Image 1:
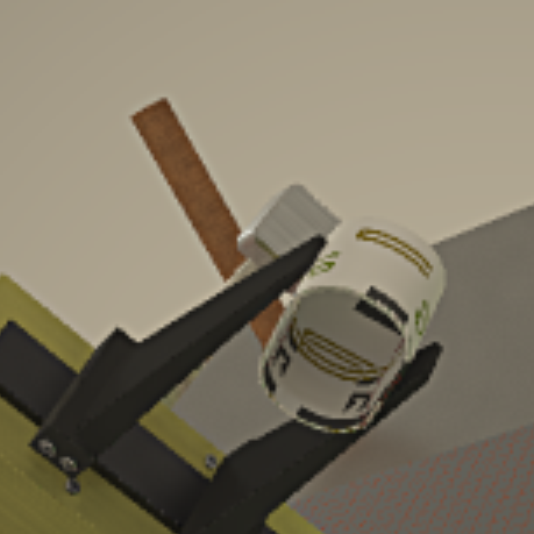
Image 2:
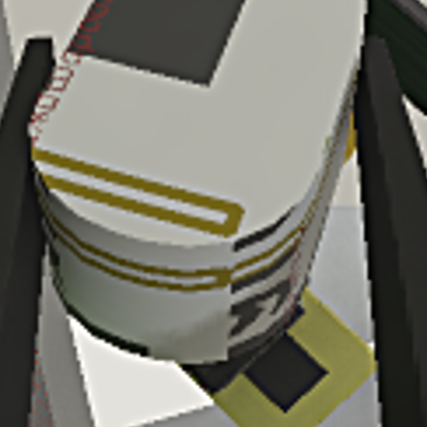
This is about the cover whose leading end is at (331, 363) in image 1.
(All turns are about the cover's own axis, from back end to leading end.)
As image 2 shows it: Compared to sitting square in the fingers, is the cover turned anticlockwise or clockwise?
Clockwise
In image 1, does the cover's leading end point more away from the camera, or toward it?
Toward
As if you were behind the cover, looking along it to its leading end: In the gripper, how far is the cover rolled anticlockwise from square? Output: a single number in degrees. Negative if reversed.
-18
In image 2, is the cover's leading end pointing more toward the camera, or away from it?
Away
